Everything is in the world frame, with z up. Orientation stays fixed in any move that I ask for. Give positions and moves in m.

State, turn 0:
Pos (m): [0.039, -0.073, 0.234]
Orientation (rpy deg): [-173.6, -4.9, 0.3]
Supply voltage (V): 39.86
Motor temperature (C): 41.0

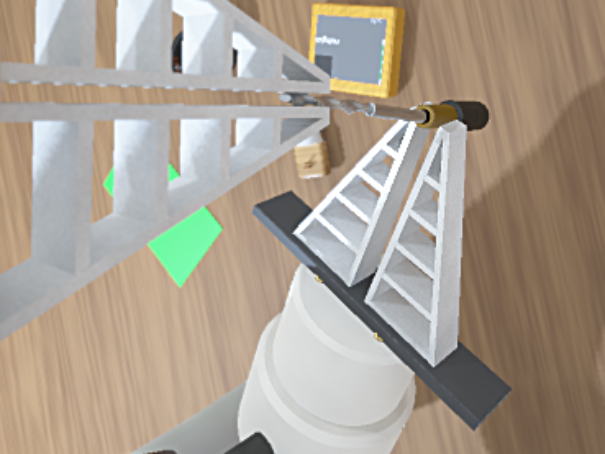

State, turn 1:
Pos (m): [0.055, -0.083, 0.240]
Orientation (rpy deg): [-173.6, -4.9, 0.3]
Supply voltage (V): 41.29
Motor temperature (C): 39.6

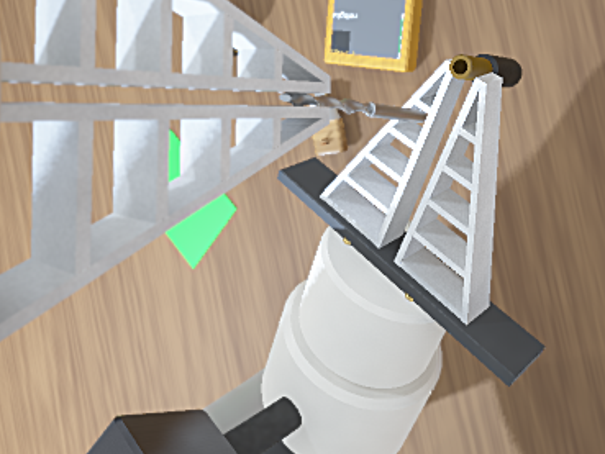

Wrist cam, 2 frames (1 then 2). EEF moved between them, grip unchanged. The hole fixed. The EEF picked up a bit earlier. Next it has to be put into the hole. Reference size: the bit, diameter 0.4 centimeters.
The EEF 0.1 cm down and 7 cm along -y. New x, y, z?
[0.055, -0.153, 0.239]

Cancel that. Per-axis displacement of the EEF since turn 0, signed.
[0.016, -0.010, 0.006]
